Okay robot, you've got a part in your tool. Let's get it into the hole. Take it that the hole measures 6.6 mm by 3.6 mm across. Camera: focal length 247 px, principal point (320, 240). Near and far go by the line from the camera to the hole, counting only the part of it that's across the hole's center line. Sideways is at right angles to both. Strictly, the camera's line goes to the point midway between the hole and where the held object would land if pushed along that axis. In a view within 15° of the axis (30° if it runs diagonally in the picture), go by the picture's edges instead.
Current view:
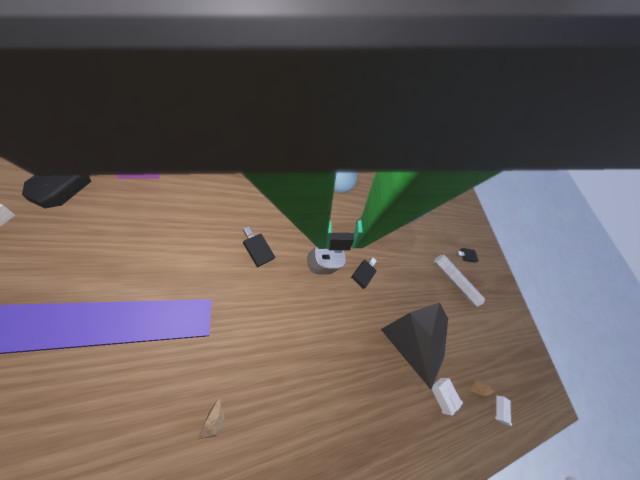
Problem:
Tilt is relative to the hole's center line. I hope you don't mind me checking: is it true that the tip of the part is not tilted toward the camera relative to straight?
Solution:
Yes
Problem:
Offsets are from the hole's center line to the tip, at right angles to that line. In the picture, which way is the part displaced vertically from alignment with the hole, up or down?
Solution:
Down
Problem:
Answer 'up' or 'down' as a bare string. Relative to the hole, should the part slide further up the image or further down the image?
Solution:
up
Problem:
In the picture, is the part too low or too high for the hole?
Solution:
It's too low in the picture.
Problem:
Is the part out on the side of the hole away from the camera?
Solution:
Yes
